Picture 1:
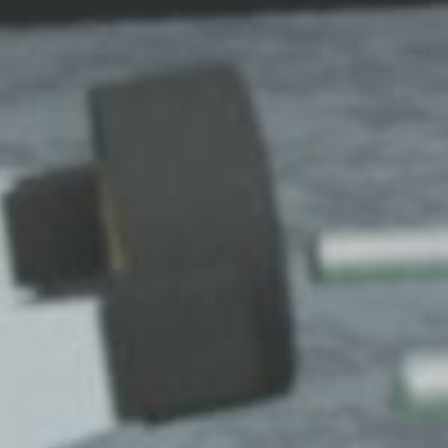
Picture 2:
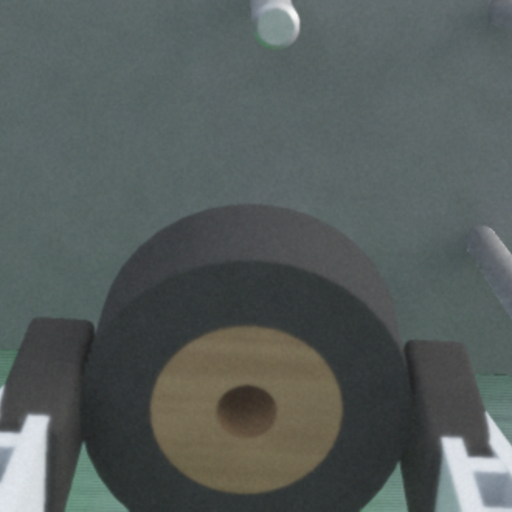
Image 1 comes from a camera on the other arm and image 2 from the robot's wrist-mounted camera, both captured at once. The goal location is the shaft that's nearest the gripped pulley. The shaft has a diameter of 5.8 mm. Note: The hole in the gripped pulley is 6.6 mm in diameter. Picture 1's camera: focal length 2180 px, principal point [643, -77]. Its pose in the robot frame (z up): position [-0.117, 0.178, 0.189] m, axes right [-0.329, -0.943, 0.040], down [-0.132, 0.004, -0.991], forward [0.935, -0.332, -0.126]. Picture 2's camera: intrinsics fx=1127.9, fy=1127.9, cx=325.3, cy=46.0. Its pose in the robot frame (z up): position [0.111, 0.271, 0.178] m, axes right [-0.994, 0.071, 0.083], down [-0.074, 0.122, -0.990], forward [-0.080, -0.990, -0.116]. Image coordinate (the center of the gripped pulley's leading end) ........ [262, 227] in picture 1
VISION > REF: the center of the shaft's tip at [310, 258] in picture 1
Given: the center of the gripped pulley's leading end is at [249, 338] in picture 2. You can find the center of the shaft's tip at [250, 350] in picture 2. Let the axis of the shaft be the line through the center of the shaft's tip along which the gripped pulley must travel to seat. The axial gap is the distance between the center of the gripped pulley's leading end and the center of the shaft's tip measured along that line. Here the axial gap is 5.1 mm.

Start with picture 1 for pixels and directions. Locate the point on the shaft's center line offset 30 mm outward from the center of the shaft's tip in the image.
[17, 274]

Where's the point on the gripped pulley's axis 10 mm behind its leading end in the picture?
[166, 246]

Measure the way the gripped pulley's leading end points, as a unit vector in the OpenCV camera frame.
[0.94, -0.15, 0.30]

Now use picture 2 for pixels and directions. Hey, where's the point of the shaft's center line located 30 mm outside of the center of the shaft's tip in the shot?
[251, 468]

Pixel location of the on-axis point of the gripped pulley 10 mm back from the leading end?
[247, 384]

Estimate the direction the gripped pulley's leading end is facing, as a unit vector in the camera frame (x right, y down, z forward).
[-0.04, -0.27, 0.96]

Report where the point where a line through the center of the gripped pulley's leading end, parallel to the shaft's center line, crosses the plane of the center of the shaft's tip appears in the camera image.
[249, 322]

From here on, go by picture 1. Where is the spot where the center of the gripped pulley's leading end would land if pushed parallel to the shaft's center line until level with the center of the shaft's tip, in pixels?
[310, 224]

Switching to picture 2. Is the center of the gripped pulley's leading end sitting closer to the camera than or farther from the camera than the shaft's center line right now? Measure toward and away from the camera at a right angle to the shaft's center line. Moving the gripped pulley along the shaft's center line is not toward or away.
closer

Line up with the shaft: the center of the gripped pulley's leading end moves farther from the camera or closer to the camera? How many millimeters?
3.6 mm farther

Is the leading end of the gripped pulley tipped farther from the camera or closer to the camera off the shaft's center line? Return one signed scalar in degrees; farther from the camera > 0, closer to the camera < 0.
-9

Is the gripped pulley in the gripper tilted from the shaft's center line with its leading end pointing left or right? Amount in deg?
1 degree right

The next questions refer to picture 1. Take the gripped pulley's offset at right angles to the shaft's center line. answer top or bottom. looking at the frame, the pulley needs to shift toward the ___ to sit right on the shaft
bottom

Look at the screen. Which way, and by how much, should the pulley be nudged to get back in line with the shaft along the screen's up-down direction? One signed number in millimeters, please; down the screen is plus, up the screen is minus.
+3.5 mm
